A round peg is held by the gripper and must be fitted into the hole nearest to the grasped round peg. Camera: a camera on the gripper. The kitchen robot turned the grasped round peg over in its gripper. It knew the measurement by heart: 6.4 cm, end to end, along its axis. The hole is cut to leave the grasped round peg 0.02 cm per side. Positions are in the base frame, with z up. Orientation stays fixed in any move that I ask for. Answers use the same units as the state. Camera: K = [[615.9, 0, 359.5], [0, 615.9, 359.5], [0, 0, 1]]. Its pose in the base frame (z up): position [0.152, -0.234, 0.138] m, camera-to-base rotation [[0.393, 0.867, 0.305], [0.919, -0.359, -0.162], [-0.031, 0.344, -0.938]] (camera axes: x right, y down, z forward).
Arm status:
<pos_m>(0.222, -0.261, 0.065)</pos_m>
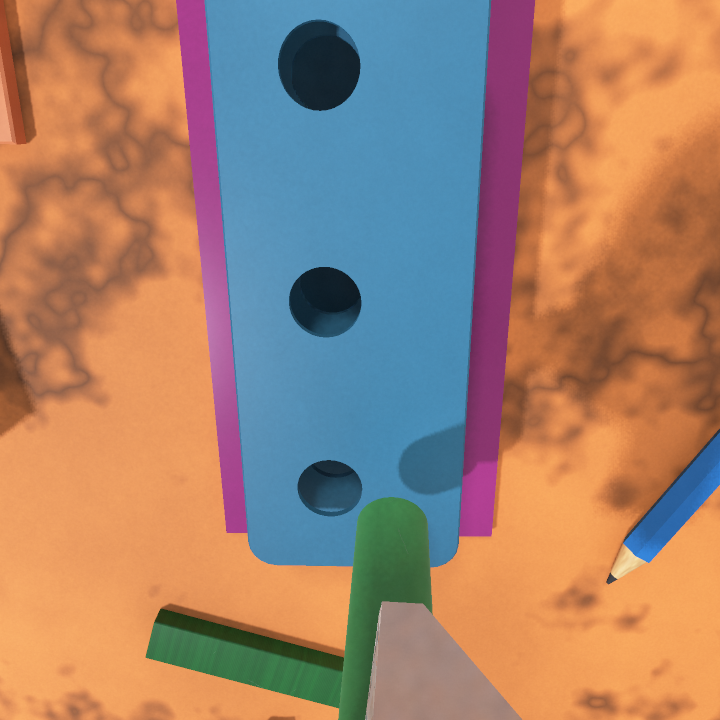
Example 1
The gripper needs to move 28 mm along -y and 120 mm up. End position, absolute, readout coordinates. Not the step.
(0.222, -0.289, 0.185)
